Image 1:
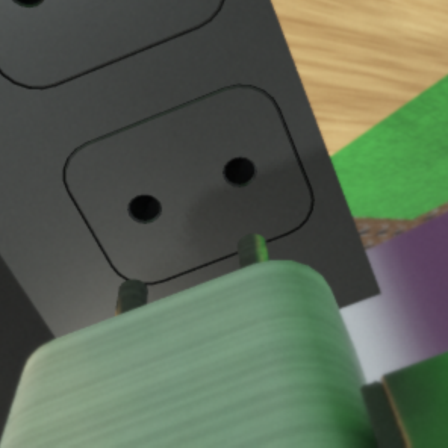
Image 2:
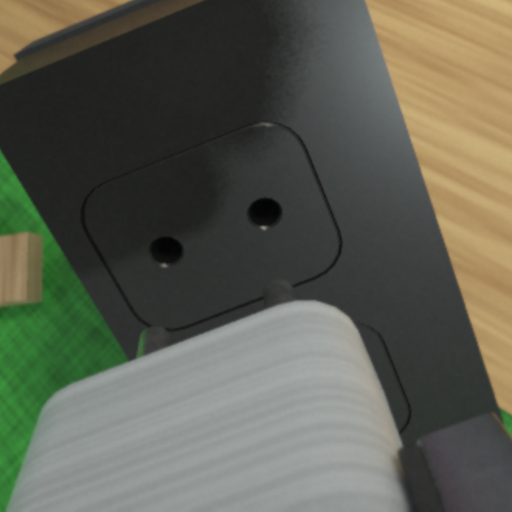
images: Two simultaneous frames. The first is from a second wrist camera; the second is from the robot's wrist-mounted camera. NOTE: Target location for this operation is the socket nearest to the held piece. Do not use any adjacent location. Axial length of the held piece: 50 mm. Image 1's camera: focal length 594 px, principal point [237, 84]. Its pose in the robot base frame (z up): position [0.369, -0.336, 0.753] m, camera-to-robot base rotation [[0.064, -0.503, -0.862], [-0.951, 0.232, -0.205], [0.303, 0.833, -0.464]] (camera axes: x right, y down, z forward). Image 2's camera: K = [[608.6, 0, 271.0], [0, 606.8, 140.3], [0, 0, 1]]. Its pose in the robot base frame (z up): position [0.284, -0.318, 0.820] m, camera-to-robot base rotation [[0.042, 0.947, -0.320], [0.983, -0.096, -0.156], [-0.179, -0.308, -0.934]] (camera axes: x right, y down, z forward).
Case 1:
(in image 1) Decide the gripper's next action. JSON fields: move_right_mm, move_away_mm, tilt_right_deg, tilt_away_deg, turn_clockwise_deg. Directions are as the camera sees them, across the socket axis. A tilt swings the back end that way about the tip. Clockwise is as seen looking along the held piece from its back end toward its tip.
{"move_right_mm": 0.2, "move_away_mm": 0.5, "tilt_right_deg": 0, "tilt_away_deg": 0, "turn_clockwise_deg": 0}
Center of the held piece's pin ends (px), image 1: [192, 266]
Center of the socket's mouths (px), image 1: [192, 190]
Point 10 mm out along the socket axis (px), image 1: [192, 221]
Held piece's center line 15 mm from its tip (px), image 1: [193, 343]
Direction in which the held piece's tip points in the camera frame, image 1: [-0.08, -0.35, 0.93]
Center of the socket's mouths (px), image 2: [215, 232]
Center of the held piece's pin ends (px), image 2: [216, 313]
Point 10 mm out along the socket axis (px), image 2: [215, 263]
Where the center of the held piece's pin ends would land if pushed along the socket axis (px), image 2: [216, 235]
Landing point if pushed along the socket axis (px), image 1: [190, 188]
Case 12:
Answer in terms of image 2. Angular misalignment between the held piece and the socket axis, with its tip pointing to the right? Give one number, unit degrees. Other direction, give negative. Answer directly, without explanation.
0
